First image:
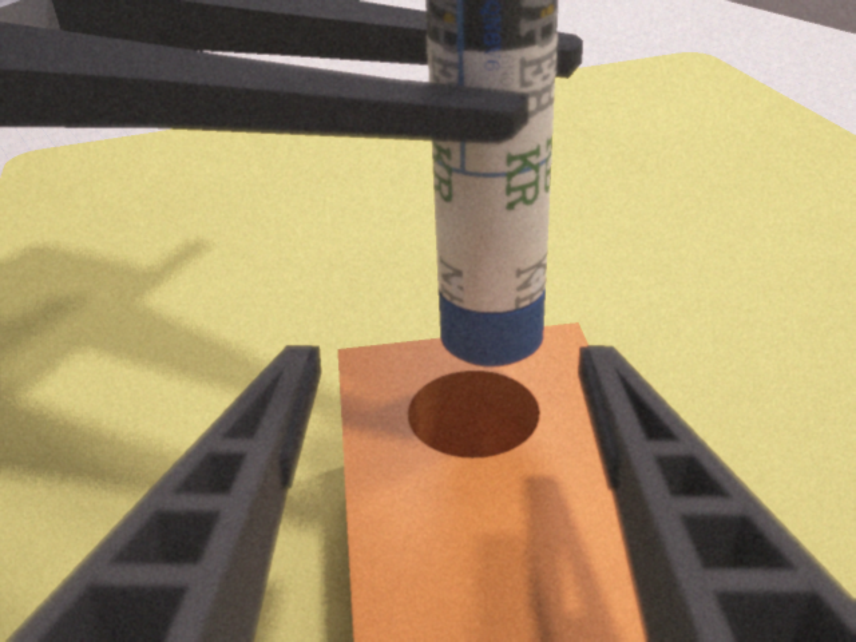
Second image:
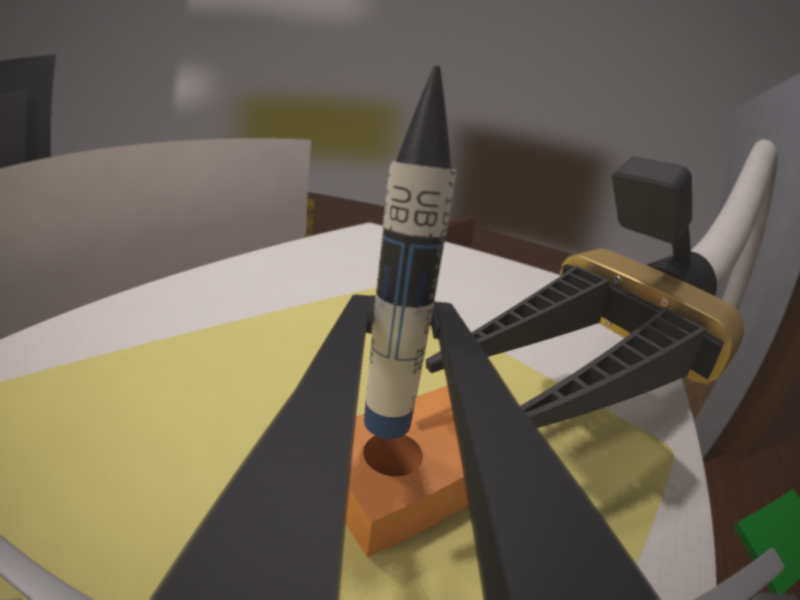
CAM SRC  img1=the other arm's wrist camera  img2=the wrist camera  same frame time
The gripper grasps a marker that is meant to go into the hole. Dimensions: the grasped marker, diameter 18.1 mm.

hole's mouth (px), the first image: [473, 411]
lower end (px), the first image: [491, 338]
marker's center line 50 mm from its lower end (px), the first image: [491, 56]
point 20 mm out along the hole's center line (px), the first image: [471, 322]
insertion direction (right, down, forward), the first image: [0.05, 0.81, 0.58]
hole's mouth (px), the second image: [393, 453]
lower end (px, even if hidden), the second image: [387, 423]
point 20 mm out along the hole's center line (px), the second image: [398, 418]
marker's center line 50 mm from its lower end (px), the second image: [403, 305]
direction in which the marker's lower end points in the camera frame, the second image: [-0.12, 0.91, 0.40]
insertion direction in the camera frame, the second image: [-0.11, 0.90, 0.41]
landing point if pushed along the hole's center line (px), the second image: [383, 448]
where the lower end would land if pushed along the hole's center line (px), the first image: [492, 401]
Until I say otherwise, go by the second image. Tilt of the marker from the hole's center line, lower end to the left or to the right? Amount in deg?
0 degrees
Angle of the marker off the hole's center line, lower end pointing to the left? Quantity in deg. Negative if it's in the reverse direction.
0
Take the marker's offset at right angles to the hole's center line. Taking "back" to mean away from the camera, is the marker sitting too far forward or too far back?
too far back
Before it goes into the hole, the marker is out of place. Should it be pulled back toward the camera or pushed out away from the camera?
Pulled back
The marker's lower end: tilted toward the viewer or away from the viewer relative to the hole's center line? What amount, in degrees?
toward, 1 degree
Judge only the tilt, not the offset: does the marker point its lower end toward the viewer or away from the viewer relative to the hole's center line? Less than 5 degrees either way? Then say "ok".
ok
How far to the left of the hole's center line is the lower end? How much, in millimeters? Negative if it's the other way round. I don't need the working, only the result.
4
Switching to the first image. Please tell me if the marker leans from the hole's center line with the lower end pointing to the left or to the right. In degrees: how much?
0 degrees
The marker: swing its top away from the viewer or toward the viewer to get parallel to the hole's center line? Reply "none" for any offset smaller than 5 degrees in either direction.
none
